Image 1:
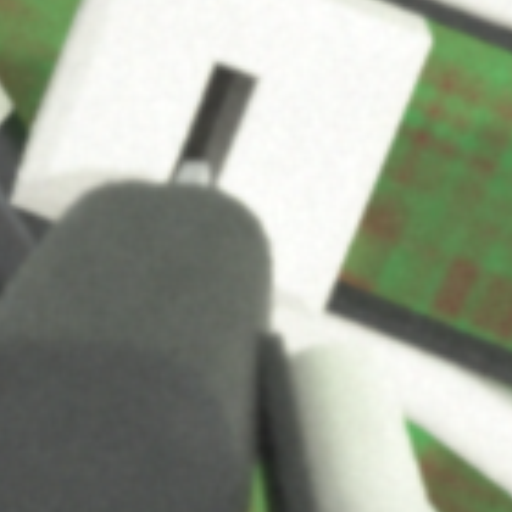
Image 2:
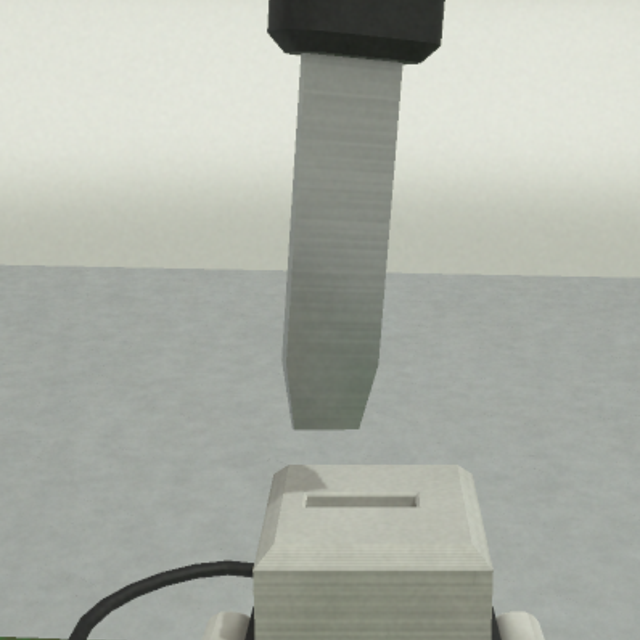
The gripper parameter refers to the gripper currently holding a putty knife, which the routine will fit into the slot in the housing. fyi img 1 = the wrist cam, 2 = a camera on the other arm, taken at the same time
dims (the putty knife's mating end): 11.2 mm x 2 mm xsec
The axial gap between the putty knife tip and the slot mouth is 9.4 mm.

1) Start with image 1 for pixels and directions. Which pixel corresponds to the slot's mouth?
(208, 141)
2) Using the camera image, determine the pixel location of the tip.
(199, 218)
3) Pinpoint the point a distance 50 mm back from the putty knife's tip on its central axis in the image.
(151, 337)
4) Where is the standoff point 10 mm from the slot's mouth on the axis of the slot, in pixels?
(208, 169)
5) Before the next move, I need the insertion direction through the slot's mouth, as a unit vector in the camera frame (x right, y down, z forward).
[0.05, -0.14, 0.99]
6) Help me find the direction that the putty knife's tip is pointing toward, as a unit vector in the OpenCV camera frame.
[0.10, -0.04, 0.99]
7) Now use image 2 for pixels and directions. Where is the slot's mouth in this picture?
(361, 499)
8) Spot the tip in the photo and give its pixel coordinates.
(325, 428)
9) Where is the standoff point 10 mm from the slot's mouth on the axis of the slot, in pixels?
(360, 421)
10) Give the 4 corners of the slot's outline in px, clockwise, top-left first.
(307, 493), (415, 493), (416, 506), (305, 506)
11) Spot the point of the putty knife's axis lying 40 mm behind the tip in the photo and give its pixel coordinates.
(350, 79)
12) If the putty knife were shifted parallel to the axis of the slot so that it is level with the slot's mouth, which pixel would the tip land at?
(326, 502)
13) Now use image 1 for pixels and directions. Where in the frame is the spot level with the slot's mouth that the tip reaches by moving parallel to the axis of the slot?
(200, 189)
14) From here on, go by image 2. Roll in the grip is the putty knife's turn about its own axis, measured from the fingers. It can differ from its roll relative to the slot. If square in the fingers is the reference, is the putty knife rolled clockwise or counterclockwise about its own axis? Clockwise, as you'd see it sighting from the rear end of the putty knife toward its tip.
Clockwise
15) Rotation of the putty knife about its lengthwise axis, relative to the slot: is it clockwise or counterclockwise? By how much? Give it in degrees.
Counterclockwise, 19°
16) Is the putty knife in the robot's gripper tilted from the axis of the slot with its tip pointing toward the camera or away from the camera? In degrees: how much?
Toward, 5°
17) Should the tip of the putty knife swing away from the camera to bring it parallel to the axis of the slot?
Yes
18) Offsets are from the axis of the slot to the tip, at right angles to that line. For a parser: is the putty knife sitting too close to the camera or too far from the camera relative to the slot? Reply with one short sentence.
It is too close to the camera.
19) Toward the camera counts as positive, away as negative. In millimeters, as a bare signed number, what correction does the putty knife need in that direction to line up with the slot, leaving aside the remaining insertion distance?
-1
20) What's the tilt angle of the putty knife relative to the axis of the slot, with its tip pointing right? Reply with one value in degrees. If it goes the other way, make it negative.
-5
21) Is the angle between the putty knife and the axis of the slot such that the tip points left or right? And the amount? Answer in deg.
Left, 5°
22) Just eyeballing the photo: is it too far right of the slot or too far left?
It's too far left.
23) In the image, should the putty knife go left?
No
